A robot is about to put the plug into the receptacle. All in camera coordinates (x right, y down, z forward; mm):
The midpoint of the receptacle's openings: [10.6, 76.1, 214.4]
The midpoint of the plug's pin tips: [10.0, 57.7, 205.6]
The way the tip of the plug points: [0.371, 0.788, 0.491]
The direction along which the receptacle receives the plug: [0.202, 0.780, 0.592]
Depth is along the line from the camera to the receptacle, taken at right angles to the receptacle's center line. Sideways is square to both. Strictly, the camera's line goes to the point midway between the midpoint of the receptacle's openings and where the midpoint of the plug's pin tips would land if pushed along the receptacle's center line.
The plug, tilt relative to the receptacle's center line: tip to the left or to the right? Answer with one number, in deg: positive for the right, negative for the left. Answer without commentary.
9
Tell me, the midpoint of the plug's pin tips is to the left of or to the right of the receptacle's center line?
Right
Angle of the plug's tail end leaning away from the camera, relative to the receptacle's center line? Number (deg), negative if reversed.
7
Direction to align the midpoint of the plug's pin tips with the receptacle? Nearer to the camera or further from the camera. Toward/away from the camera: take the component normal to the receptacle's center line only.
Nearer
